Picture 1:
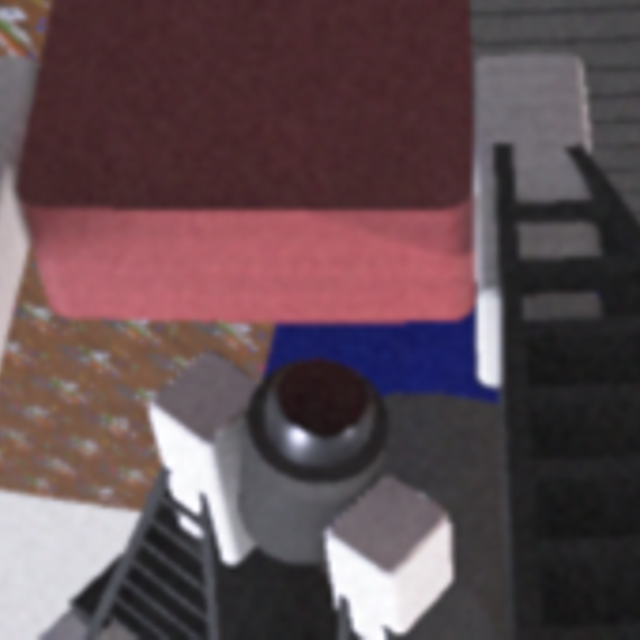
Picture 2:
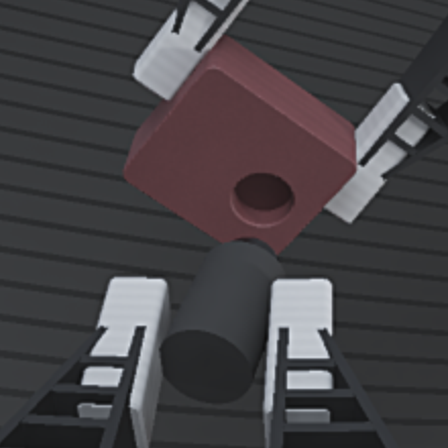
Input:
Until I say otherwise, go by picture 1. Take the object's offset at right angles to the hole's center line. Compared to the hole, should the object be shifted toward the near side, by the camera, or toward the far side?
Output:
Toward the far side, 5.9 mm.

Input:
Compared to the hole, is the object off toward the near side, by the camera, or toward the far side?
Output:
Toward the near side, 5.9 mm.

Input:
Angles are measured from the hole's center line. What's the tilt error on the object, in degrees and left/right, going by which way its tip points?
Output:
8° right

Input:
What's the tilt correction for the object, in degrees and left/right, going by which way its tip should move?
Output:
8° left

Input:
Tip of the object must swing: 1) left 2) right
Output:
1

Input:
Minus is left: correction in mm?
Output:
5.7 mm

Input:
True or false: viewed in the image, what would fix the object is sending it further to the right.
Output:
True

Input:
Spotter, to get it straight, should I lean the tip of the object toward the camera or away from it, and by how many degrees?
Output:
Away from the camera, 7°

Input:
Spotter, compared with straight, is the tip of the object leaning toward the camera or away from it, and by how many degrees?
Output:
Toward the camera, 7°
